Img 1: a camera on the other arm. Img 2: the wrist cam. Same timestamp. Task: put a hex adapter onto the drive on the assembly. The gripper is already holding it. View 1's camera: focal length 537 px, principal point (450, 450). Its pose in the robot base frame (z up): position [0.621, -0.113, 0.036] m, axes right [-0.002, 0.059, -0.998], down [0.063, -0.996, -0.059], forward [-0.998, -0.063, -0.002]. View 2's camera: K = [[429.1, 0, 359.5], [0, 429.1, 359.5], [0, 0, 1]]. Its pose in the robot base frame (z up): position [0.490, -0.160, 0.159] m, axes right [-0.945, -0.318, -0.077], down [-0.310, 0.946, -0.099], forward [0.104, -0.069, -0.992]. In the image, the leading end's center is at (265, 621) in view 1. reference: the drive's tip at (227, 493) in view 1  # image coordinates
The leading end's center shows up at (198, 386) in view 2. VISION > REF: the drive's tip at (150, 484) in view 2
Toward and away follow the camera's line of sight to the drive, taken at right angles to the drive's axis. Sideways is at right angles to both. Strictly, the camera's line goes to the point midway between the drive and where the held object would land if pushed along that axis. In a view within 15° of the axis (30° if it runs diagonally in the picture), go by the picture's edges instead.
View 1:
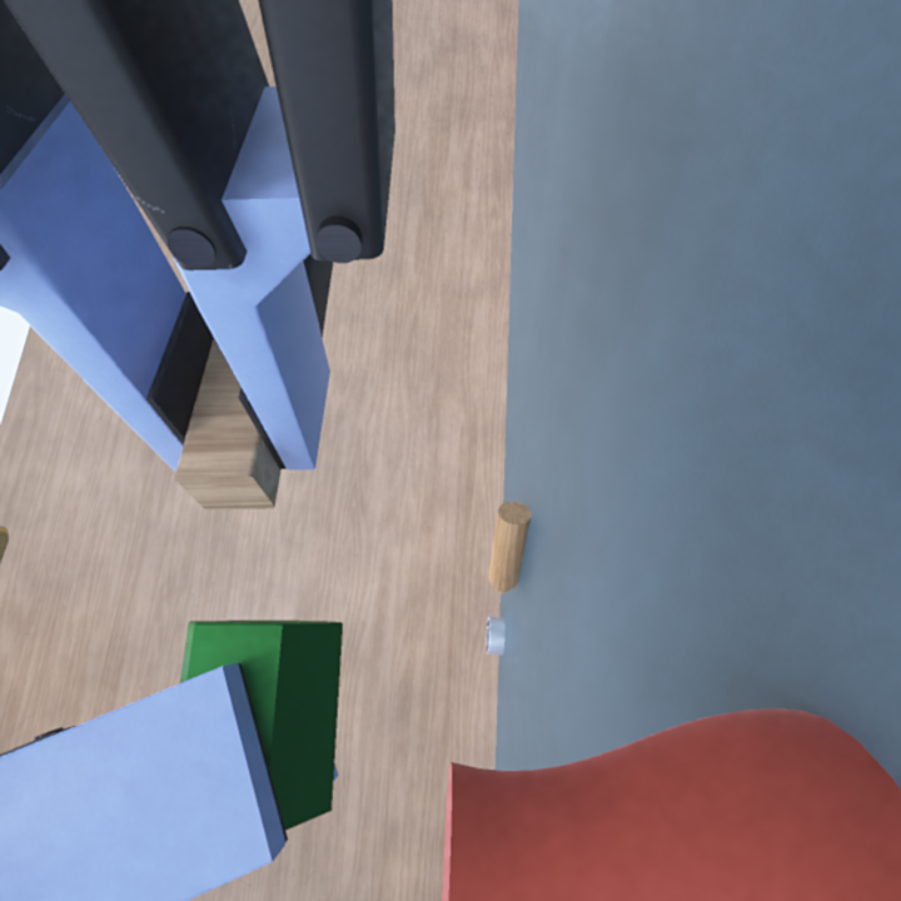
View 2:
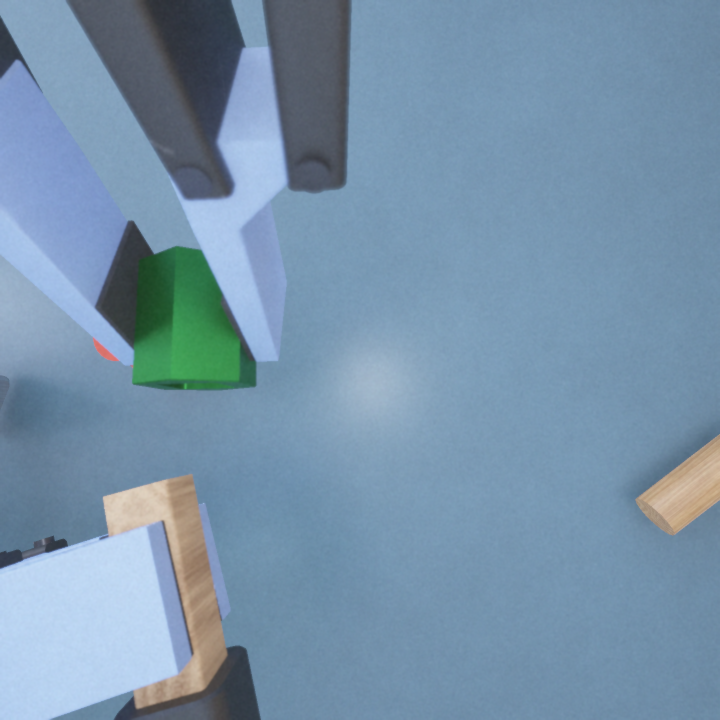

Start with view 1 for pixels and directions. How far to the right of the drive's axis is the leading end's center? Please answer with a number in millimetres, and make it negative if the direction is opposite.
9.9
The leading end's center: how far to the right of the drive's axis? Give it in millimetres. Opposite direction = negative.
9.9
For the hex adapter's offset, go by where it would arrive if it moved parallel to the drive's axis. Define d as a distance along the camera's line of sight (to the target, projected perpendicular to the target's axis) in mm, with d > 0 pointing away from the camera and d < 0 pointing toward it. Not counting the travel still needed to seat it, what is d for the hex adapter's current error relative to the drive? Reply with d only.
8.0
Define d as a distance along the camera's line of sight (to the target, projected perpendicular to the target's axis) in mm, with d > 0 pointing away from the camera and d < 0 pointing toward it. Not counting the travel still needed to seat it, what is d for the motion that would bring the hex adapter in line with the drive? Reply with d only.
-8.0
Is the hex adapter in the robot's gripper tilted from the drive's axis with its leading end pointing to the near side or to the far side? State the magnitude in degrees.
near side, 13°
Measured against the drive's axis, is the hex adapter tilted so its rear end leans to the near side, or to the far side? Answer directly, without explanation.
far side
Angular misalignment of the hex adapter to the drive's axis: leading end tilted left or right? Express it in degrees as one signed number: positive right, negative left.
-4
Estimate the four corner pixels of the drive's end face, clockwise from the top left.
(171, 477), (251, 475), (276, 508), (205, 510)
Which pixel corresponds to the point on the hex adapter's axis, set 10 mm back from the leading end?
(259, 685)
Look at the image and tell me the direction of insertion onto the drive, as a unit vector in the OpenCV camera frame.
[-0.01, -0.86, 0.51]
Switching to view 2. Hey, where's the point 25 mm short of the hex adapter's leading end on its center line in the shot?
(201, 279)
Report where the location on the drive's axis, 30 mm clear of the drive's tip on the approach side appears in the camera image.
(126, 345)
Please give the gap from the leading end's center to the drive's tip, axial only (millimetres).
18.5 mm
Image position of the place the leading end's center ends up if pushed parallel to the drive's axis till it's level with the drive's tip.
(214, 467)
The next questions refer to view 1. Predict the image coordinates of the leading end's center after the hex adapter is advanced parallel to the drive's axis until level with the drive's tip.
(282, 519)
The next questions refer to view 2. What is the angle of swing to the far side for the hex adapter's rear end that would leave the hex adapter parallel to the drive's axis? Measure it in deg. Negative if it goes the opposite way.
7
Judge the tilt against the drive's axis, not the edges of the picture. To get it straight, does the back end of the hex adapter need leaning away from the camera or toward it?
Away from the camera
